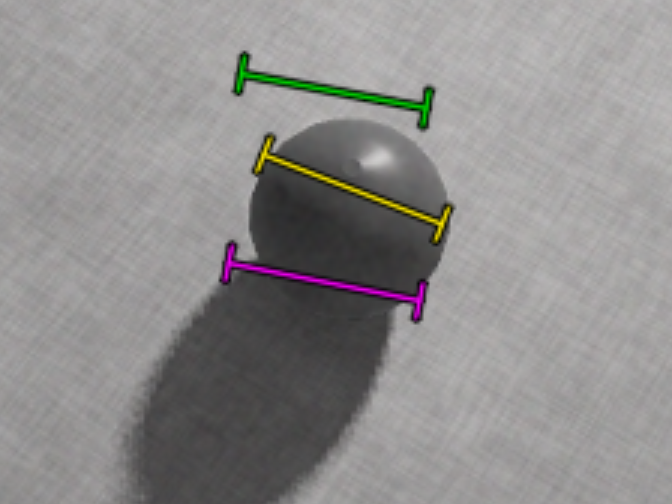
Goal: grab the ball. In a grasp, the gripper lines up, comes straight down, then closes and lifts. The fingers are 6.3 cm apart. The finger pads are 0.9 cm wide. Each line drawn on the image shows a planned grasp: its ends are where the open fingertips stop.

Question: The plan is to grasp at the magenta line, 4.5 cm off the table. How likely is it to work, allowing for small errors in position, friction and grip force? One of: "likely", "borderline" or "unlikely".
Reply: unlikely
